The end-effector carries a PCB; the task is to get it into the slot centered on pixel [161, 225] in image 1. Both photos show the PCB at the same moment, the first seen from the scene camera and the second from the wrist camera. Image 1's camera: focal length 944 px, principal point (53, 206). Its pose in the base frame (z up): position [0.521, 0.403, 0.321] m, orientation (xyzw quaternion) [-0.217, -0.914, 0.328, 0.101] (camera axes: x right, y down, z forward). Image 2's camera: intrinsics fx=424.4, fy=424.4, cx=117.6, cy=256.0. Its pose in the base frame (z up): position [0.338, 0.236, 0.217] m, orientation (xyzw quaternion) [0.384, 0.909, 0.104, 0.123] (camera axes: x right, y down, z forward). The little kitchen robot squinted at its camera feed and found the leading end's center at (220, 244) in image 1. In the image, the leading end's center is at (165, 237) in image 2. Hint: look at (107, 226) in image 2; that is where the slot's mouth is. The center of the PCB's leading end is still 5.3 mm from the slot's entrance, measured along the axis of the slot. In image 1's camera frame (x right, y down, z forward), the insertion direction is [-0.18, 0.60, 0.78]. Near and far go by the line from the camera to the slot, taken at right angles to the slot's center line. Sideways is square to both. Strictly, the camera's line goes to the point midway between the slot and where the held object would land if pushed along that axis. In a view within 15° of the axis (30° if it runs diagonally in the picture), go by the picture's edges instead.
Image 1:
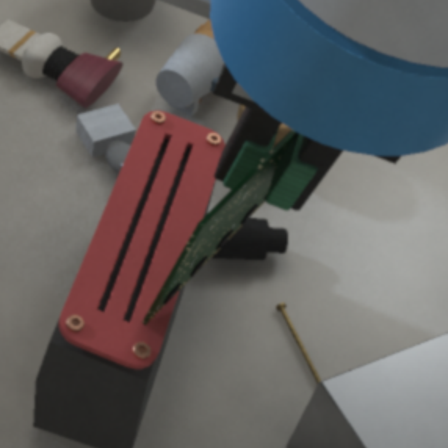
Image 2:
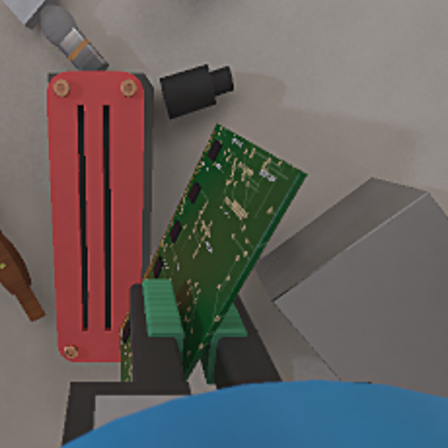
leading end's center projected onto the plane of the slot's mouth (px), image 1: (215, 252)
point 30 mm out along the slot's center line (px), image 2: (105, 248)
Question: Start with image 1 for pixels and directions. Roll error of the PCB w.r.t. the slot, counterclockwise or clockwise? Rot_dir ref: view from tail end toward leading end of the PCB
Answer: clockwise
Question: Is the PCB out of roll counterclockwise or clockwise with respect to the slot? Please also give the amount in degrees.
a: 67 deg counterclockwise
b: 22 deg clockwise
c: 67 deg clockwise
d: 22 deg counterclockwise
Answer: b
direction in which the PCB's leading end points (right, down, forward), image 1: [-0.14, 0.49, 0.86]
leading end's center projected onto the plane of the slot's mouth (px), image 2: (163, 233)
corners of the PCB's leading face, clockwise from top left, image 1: (284, 175), (288, 177), (149, 321), (145, 318)
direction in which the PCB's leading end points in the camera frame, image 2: [-0.01, -0.41, 0.91]
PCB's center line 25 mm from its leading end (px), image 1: (243, 208)
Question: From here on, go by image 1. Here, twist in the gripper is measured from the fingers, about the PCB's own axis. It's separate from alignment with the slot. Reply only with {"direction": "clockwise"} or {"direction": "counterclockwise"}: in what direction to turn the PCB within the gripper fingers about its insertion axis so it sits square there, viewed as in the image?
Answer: {"direction": "counterclockwise"}
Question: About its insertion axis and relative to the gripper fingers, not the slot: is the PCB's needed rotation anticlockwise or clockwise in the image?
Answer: anticlockwise
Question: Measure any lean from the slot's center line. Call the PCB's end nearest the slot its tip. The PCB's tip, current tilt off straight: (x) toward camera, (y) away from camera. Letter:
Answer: y
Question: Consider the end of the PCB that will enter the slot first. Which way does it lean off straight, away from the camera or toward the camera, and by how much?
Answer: Away from the camera, 8°
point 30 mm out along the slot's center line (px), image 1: (185, 171)
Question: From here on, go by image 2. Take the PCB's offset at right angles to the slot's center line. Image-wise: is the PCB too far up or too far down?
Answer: Too far down
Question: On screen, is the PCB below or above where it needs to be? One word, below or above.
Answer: below
